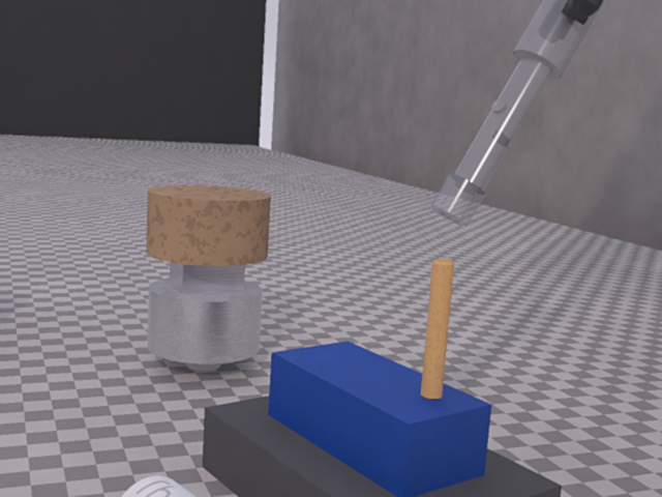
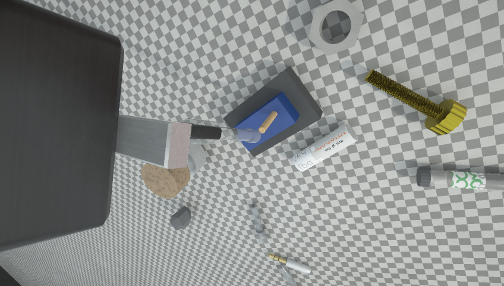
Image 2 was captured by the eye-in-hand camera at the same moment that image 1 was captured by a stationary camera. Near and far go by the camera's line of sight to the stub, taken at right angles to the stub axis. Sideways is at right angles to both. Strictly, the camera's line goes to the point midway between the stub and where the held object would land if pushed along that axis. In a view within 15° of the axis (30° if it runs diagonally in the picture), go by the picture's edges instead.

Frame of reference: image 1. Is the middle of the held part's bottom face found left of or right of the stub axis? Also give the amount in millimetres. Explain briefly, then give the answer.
Leading end at (448, 216), stub at (443, 260)
Gap along the axis ≈ 11.5 mm
Pushed straight on, it lands at (444, 259)
Its miss has a component of 1.0 px right
Scale that way ≈ 3.83 px/mm
Offset = 1.0 / 3.83 = 0.3 mm
=> right, 0.3 mm
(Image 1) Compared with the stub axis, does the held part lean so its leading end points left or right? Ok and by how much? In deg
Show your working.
Leading end at (448, 216)
50 mm back along its center line: (543, 54)
If it were straight, that would be at (466, 20)
The difference has a component of 82.0 px right
At about 3.95 px/mm, that's 82.0 / 3.95 = 20.8 mm
Its tail end leans asin(20.8 / 50) = 25° that way, so its leading end points left
=> left, 25 degrees
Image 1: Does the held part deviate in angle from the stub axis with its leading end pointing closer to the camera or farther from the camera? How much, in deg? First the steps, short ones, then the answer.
If it were straight, the held part would be seen about 83° from end-on
It's seen about 99° from end-on
Its tail end leans 99 - 83 = 16° farther from the camera, so its leading end points closer to the camera
=> closer, 16 degrees
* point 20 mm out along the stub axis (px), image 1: (450, 184)
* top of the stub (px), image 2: (261, 130)
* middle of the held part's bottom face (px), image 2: (255, 135)
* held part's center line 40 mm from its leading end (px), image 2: (223, 133)
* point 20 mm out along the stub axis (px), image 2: (253, 141)
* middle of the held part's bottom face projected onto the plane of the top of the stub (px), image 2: (260, 129)
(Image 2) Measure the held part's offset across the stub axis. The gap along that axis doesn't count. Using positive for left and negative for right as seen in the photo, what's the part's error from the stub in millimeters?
+1.3 mm
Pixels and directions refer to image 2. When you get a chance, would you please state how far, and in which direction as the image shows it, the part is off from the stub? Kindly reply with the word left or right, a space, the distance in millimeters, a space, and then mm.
left 1.3 mm
